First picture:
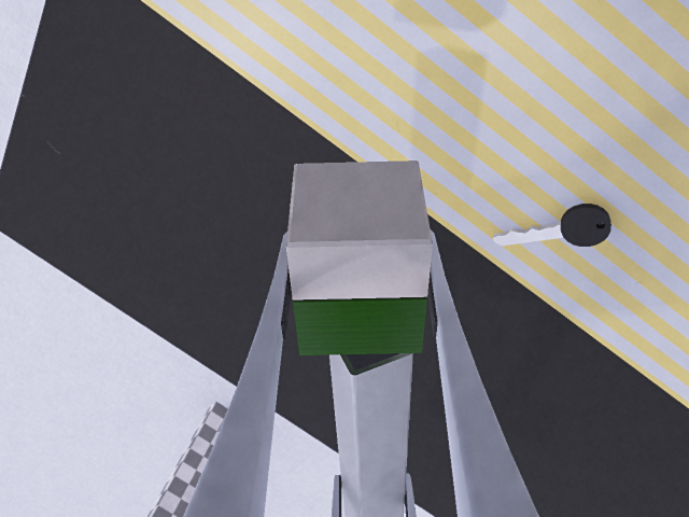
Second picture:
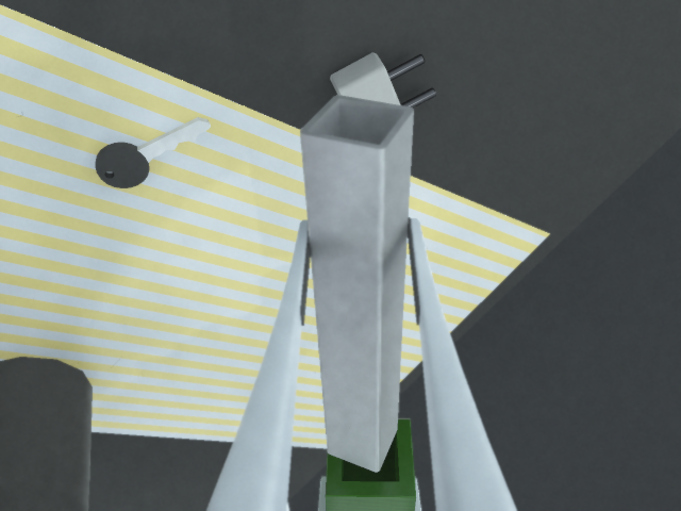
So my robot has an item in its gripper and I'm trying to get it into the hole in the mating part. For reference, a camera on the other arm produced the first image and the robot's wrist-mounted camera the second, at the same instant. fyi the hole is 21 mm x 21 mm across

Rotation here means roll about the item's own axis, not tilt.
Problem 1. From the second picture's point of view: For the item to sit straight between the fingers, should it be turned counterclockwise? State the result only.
Yes
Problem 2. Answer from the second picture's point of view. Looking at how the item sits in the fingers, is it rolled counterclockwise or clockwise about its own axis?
Clockwise
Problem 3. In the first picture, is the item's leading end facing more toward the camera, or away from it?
Toward
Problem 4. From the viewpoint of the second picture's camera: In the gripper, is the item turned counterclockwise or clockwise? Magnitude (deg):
22.9 deg clockwise
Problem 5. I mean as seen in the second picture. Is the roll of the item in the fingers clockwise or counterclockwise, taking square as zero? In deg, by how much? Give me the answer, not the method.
22.9 deg clockwise
